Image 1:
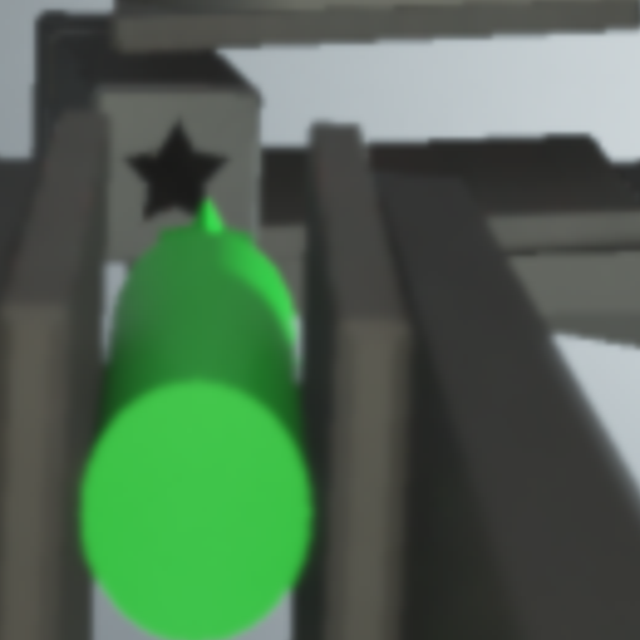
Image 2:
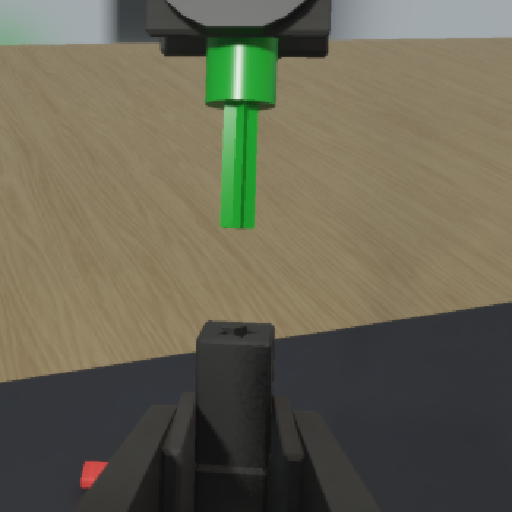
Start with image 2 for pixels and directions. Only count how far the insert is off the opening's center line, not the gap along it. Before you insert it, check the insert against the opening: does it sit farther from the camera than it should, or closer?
Farther
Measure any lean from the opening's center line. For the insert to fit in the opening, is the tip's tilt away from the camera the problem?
No
